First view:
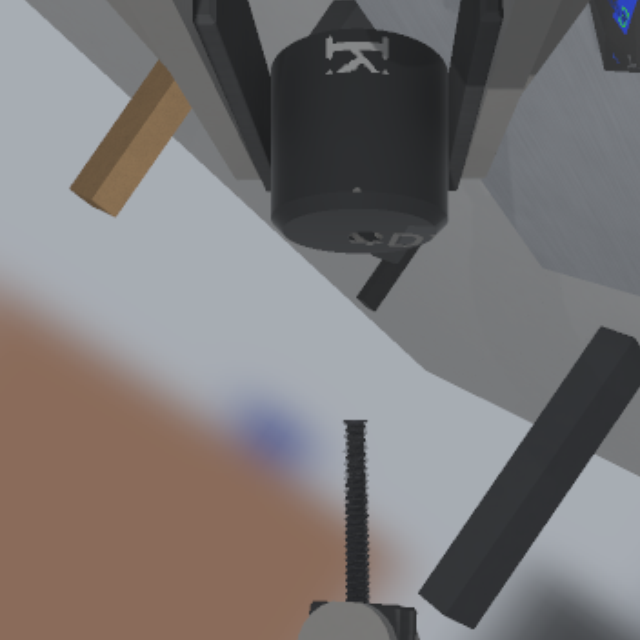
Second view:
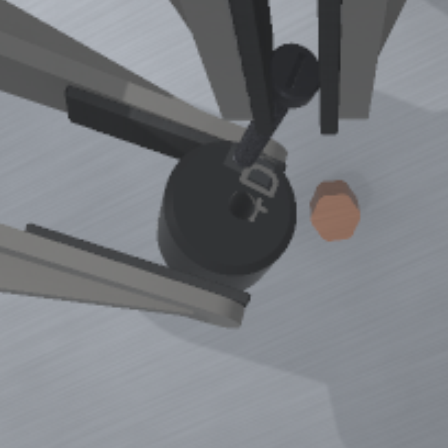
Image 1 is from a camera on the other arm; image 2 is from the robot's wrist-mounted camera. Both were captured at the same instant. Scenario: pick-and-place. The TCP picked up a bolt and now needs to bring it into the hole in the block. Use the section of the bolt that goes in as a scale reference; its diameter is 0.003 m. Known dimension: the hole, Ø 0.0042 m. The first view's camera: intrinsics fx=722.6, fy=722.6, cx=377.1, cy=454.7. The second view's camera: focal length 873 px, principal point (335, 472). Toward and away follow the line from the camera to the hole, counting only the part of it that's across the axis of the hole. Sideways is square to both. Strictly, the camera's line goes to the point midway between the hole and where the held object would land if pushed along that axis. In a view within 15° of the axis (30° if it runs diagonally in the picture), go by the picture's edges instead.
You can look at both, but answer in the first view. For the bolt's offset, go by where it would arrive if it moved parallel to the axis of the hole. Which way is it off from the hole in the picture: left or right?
Left
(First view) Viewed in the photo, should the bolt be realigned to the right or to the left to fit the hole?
Right
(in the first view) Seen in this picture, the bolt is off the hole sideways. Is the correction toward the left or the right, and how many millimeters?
Toward the right, 1.2 mm
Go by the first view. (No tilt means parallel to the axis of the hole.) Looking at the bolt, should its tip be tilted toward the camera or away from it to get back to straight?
away
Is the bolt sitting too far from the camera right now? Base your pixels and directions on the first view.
No
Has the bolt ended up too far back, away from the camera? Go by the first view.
No
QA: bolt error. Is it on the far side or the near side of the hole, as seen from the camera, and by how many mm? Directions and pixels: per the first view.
Near side, 3.0 mm
